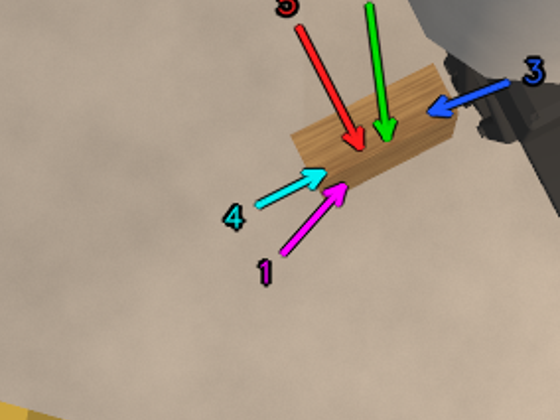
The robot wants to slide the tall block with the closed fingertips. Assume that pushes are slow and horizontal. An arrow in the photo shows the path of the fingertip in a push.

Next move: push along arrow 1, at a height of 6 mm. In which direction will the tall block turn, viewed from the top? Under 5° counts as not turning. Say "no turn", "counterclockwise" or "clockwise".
no turn
